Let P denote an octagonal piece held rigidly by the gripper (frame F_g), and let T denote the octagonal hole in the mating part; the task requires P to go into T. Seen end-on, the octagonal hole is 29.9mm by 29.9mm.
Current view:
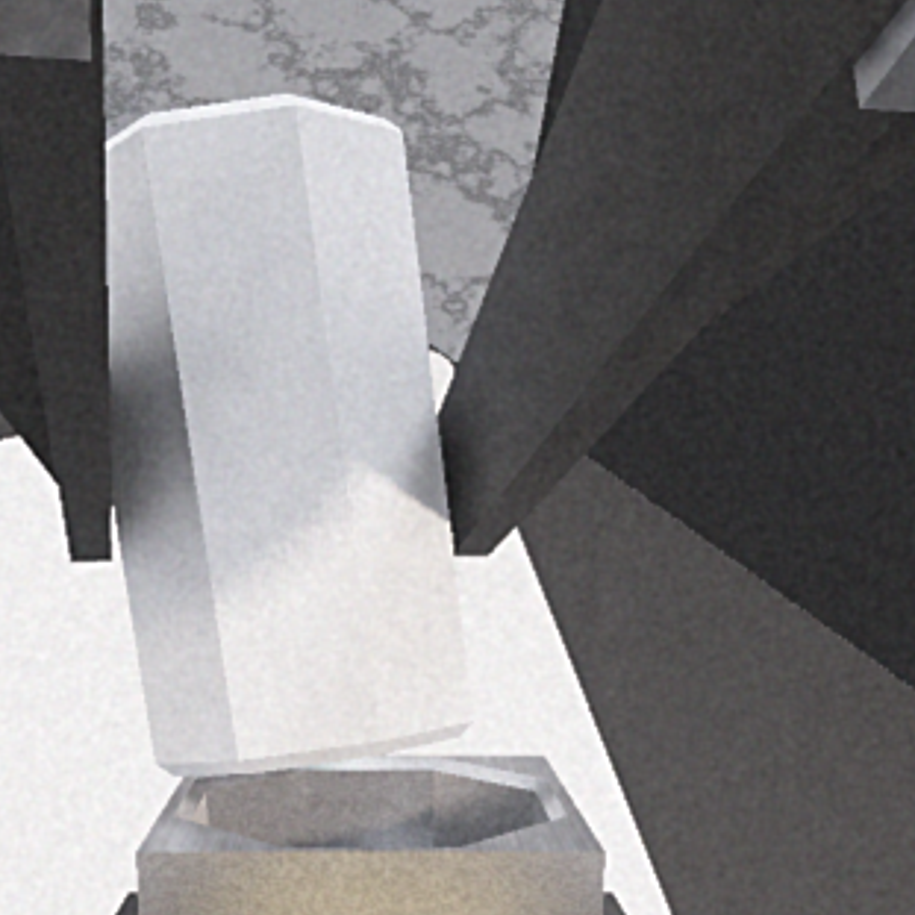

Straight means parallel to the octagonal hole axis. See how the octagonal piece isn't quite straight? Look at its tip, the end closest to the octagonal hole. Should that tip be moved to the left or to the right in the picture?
Left
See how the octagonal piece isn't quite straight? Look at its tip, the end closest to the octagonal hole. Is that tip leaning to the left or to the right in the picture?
Right
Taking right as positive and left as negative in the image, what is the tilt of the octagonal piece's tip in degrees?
8°
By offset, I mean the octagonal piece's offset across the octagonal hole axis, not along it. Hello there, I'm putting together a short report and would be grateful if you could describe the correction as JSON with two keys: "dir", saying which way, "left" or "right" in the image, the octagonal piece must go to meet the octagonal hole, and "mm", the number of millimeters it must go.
{"dir": "right", "mm": 4.4}
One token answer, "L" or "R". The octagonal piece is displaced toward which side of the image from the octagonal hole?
L
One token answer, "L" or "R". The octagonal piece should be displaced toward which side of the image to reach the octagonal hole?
R
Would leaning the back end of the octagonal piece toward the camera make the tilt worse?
No
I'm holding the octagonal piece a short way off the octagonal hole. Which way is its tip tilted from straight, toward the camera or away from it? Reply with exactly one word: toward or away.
toward
